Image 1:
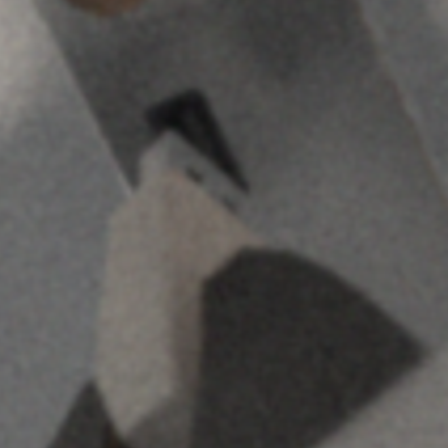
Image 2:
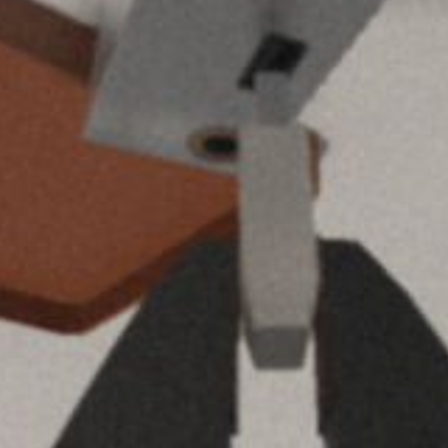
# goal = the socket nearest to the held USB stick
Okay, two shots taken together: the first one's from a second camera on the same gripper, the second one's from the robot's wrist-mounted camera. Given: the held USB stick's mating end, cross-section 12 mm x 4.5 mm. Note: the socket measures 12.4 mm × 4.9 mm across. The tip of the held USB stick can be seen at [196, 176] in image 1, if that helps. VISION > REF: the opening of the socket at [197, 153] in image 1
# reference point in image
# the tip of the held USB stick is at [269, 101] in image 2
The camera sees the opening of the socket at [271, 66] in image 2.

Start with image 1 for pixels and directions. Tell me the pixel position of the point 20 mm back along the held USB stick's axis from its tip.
[198, 288]
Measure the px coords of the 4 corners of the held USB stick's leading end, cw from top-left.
[140, 155], [170, 128], [250, 196], [221, 222]
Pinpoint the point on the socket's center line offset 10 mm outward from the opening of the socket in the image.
[193, 189]
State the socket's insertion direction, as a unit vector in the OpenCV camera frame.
[0.05, -0.25, 0.97]
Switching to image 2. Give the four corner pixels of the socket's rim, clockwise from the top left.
[272, 37], [303, 46], [271, 92], [242, 85]
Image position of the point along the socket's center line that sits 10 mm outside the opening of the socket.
[269, 120]
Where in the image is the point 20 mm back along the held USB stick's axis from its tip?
[273, 208]
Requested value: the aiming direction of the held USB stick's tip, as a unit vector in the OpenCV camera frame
[-0.02, -0.81, 0.59]
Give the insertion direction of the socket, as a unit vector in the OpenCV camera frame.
[0.04, -0.88, 0.47]
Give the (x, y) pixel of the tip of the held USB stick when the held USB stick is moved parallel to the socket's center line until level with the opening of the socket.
[270, 66]
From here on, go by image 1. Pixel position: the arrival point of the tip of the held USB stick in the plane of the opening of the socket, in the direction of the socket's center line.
[199, 153]
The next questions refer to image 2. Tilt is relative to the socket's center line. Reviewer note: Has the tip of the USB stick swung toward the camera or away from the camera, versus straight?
The tip has swung 8° away from the camera.
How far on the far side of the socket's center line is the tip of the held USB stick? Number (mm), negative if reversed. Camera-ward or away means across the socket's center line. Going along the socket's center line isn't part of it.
-0.1
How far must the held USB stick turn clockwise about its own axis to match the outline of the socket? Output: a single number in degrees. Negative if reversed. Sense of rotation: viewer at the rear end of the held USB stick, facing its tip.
21
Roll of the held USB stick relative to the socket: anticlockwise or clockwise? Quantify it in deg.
21° anticlockwise
